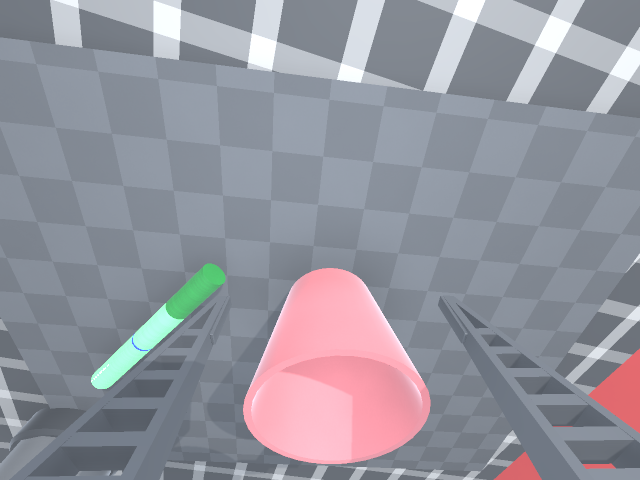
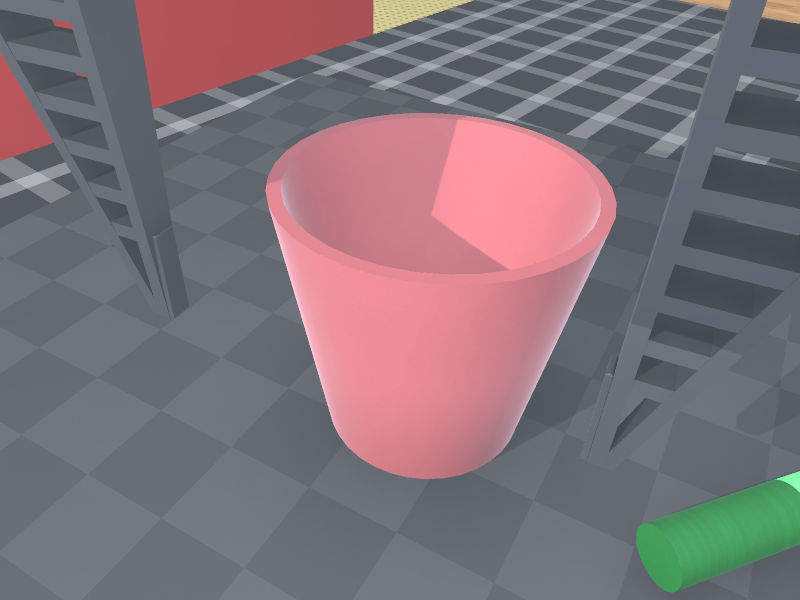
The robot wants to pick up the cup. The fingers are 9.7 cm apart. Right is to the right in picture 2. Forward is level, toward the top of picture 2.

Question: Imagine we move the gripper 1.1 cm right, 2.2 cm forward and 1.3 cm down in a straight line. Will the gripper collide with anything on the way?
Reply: No.
